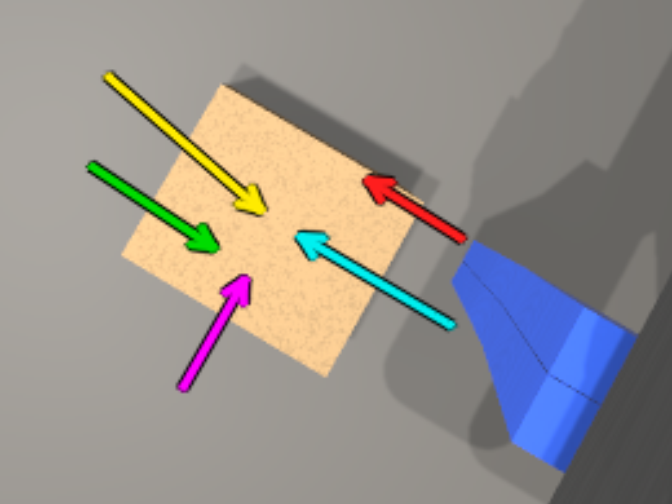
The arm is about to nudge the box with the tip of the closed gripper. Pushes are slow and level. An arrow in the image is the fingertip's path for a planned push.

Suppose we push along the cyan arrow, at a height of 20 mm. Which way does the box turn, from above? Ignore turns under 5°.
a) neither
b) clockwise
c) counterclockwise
a
